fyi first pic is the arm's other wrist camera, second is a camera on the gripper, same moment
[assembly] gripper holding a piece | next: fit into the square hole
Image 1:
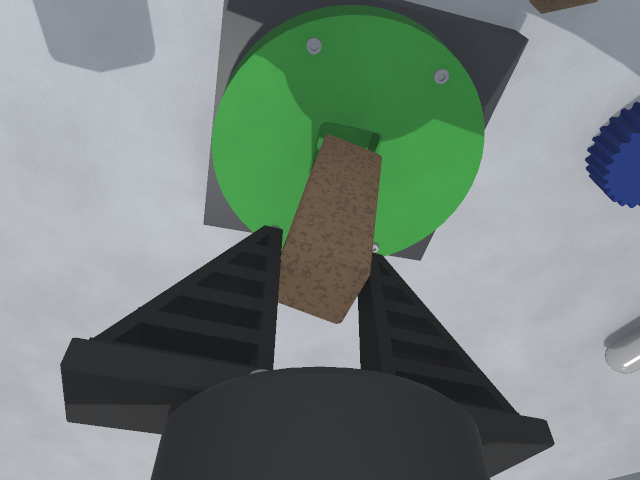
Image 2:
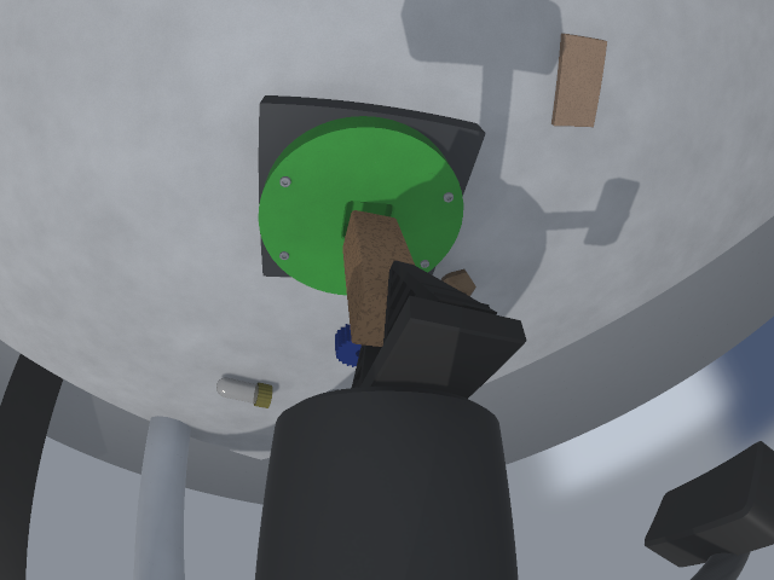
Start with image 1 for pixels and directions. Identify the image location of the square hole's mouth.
(344, 156)
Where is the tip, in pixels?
(343, 170)
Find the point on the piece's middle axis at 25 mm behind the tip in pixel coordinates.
(335, 204)
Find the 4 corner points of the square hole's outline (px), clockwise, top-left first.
(322, 123), (381, 135), (364, 186), (309, 175)
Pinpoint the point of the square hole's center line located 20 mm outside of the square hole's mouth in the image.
(348, 182)
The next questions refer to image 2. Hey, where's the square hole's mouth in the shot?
(367, 222)
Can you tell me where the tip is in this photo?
(369, 234)
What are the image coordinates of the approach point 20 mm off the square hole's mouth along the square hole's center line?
(370, 247)
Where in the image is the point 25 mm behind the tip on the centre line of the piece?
(375, 260)
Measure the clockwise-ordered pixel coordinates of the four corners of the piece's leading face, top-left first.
(352, 209), (397, 218), (385, 257), (341, 250)
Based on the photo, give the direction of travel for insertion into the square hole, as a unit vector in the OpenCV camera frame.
[-0.12, -0.73, 0.67]
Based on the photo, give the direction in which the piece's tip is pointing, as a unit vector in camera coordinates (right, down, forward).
[-0.15, -0.59, 0.79]
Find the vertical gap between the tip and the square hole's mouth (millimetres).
11.5
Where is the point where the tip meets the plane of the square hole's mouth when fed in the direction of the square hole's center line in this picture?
(367, 221)
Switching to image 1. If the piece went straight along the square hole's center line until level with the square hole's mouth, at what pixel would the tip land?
(341, 155)
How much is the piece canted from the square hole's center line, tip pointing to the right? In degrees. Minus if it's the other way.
+10
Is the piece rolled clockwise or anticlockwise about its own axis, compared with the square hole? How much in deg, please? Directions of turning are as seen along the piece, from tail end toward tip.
6° clockwise
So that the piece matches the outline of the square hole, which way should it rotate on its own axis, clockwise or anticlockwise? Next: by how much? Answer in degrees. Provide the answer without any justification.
6° anticlockwise
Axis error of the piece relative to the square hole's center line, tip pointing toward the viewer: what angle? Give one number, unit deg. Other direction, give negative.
-4
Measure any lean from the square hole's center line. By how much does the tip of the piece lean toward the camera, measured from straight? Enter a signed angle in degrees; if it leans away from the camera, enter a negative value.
-4°
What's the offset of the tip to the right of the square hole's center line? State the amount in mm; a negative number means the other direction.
-1.1
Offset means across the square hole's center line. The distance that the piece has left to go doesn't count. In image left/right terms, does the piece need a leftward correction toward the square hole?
No
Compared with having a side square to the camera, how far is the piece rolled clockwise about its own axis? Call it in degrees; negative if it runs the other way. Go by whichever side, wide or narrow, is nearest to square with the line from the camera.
+9
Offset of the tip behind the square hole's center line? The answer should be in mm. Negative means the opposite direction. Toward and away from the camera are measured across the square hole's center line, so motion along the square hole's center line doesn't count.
-0.4
